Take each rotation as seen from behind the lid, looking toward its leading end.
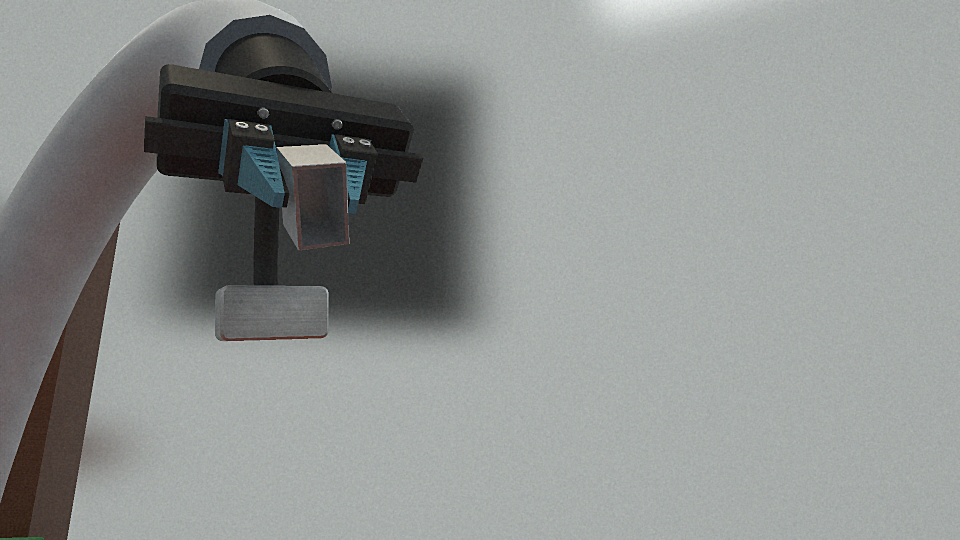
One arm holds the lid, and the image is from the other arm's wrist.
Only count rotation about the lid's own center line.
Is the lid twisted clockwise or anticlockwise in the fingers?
Clockwise
